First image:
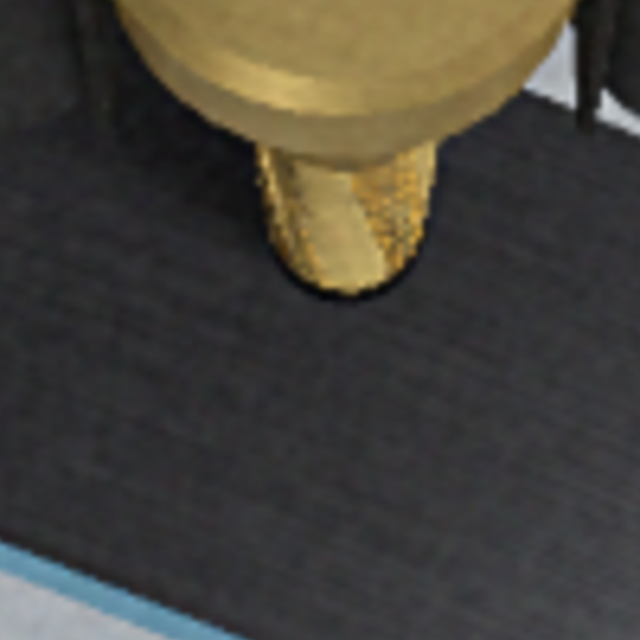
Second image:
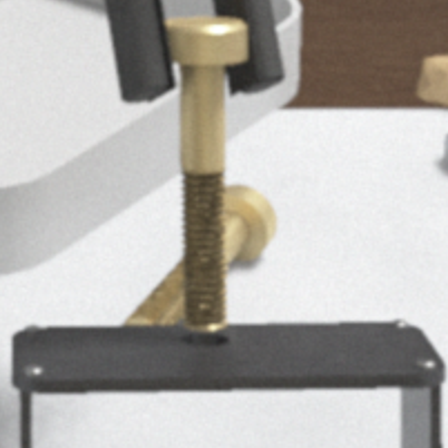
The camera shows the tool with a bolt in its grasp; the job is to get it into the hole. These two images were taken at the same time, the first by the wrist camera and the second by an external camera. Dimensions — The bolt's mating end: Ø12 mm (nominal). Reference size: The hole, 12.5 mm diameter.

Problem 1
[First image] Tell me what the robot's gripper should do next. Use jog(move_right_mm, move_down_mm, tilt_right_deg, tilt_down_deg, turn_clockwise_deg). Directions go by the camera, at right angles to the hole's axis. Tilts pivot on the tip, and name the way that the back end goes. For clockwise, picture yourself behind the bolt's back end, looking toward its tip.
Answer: jog(0.0, 0.0, 0, 0, 0)
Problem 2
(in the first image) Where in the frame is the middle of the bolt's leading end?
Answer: (345, 215)
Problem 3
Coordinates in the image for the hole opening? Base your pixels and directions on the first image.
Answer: (345, 225)
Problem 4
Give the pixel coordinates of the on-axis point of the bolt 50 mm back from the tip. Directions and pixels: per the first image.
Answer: (345, 30)
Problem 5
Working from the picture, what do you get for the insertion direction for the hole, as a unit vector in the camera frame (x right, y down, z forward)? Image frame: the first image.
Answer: [0.00, -0.09, 1.00]
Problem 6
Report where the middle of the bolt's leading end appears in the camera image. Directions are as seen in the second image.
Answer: (205, 325)
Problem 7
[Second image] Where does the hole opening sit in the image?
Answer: (205, 340)
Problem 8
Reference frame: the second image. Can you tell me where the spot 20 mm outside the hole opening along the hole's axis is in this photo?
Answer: (204, 261)
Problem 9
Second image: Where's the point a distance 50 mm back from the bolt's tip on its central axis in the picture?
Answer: (202, 127)
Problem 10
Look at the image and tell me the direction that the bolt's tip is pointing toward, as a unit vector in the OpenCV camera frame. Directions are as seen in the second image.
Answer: [0.01, 1.00, 0.03]
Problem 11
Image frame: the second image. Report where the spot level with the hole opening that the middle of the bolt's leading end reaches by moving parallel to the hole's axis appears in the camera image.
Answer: (205, 340)
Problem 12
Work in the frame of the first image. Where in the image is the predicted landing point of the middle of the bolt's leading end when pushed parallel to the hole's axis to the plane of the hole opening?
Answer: (345, 225)
